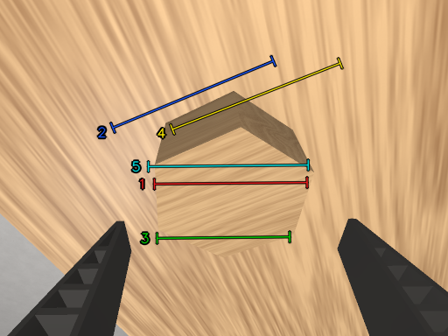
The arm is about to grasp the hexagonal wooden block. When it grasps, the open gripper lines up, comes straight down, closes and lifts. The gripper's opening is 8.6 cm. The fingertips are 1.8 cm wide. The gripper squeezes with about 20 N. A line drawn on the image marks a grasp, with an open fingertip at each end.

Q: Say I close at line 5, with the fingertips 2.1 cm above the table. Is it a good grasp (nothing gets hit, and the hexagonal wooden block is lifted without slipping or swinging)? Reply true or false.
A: true
